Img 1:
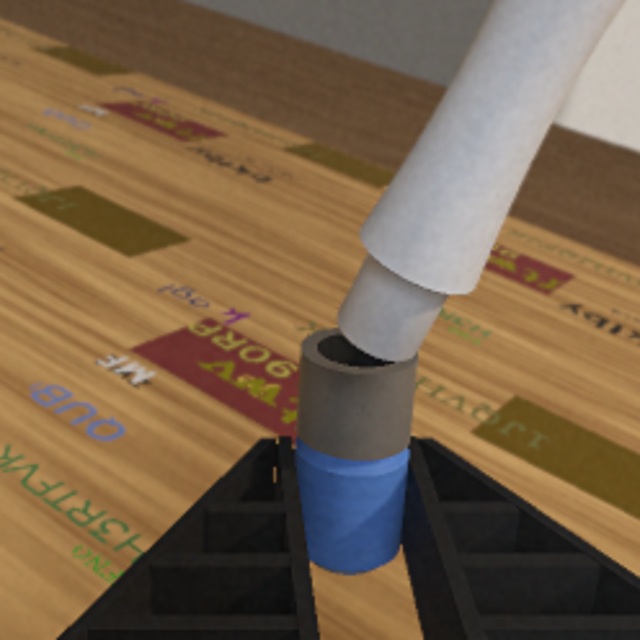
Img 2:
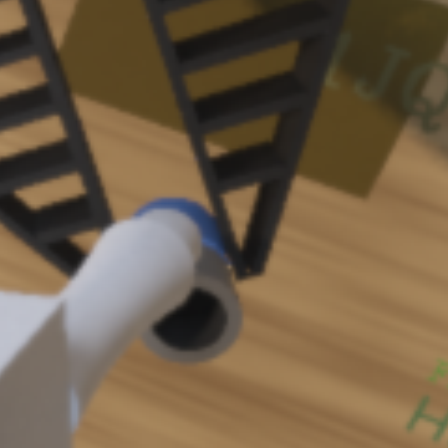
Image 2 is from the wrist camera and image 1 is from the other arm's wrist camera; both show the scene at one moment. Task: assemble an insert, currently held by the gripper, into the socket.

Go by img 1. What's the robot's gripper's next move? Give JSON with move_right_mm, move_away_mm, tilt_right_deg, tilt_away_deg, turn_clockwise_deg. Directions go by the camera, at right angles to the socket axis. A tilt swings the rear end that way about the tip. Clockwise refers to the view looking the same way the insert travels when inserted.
{"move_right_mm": -1.4, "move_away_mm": 14.2, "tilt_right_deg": -21, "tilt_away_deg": 7, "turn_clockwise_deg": 0}

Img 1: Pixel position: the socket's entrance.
(359, 349)

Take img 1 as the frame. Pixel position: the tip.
(375, 335)

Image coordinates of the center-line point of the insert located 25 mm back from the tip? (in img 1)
(514, 76)

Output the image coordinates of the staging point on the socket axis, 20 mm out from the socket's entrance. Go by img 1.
(373, 158)

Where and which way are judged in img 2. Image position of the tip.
(168, 239)

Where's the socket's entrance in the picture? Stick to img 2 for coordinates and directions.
(188, 319)

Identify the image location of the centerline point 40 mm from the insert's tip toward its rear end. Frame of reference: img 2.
(31, 388)

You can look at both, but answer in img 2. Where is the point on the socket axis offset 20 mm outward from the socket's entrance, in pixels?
(207, 409)

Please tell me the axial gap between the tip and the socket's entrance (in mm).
7.6 mm

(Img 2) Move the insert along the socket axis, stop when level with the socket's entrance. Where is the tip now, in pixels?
(162, 211)

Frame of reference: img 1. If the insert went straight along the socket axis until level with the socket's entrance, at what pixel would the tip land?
(368, 413)

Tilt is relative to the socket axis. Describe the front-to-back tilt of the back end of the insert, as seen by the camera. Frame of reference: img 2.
Leaning toward the camera

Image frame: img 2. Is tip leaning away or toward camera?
away
